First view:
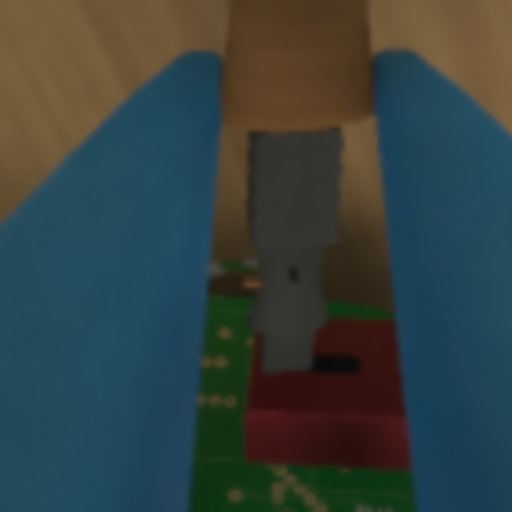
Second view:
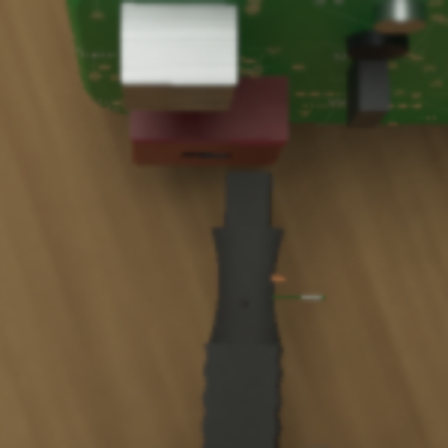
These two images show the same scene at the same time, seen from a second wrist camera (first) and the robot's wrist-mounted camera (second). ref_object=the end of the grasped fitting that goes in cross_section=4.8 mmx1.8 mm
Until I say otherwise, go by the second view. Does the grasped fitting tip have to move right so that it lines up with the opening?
No
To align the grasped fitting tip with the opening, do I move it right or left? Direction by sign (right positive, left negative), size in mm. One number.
-4.4
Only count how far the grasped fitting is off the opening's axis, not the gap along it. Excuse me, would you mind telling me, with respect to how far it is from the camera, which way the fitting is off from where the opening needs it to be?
Too near the camera
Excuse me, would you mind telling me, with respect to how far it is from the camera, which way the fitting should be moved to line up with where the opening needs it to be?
Farther from the camera
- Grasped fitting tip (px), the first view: [286, 363]
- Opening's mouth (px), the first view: [332, 363]
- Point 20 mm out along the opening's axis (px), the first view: [334, 204]
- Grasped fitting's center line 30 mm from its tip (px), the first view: [295, 112]
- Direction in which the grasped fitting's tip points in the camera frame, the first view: [-0.03, 0.85, 0.52]
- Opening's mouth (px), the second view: [206, 155]
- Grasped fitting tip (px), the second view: [249, 173]
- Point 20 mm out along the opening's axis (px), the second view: [207, 346]
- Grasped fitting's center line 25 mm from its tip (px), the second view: [242, 417]
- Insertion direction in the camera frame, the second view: [0.00, -1.00, 0.07]
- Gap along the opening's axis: 2.3 mm
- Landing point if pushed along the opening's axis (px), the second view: [249, 151]
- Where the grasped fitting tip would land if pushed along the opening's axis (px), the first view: [286, 380]
